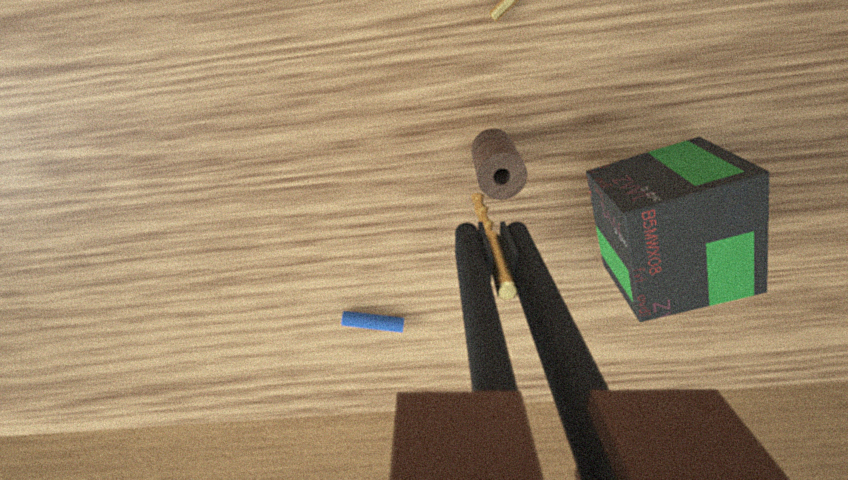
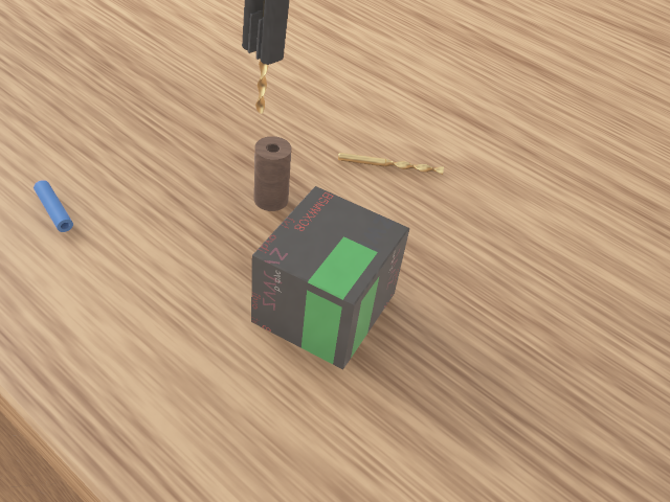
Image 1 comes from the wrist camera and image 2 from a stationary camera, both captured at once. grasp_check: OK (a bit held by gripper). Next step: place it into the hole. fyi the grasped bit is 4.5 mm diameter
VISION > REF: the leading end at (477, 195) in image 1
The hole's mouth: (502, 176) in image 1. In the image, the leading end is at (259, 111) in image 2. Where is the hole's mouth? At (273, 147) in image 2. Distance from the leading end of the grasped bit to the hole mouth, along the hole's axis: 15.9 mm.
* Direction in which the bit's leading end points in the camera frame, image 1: [0.01, -0.43, 0.90]
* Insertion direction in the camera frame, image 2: [-0.09, 0.68, 0.73]
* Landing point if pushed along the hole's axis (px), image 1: (474, 178)
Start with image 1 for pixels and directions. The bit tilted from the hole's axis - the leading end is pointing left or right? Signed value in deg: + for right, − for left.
-2
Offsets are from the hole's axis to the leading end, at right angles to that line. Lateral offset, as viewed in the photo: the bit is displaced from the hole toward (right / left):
Left
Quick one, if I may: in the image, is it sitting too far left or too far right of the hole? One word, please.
left
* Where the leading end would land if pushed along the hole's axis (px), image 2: (259, 137)
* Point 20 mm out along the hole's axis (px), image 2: (274, 113)
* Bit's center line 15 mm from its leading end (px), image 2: (261, 84)
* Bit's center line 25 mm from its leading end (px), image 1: (487, 226)
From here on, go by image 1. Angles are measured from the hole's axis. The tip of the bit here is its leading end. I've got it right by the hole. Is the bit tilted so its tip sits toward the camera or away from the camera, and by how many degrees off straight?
Tip away from the camera, 2°
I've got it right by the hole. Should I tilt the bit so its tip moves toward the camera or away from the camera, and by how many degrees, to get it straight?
Tip toward the camera, 2°
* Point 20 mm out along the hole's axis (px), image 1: (510, 198)
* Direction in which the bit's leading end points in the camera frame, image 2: [-0.14, 0.69, 0.71]
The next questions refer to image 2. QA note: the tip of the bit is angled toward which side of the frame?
Left
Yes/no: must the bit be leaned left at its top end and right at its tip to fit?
yes
